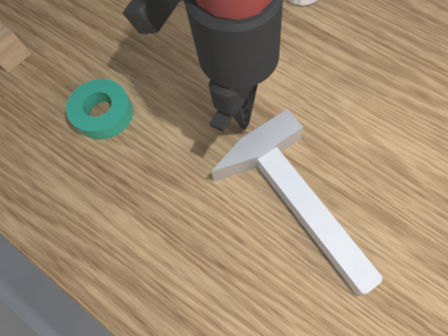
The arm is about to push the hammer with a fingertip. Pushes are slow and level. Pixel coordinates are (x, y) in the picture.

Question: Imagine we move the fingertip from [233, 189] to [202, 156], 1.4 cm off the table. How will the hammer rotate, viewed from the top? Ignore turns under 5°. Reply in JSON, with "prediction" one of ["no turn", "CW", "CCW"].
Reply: {"prediction": "CW"}
